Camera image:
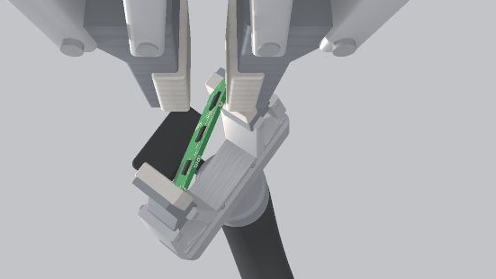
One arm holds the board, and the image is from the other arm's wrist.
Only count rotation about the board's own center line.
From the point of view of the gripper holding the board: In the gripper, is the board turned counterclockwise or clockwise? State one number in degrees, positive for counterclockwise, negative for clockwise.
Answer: -14
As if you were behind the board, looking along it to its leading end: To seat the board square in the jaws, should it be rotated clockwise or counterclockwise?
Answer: Counterclockwise
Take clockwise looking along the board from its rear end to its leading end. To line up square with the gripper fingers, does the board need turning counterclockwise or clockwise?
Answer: Counterclockwise
